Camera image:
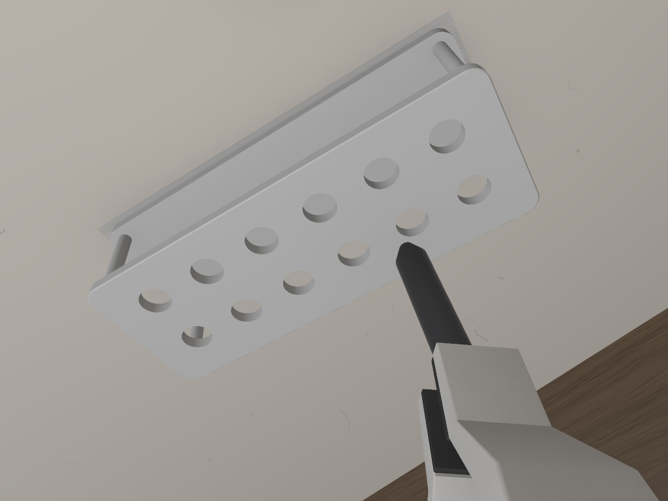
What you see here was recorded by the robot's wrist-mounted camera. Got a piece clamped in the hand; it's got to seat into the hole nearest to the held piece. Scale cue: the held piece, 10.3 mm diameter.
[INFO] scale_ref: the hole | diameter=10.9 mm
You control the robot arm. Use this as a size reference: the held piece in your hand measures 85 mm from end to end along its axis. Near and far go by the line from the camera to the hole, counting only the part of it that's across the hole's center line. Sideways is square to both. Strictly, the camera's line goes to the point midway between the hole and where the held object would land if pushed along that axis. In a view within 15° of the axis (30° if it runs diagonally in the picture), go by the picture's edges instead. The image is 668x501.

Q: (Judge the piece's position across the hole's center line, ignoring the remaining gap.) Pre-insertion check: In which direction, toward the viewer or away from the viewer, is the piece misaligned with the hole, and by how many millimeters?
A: Away from the viewer, 4.5 mm

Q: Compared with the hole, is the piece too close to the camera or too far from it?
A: Too far

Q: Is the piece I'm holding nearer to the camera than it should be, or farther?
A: It's farther than it should be.

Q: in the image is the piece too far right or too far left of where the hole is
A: too far left

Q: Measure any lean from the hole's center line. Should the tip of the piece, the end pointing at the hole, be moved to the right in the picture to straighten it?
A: Yes
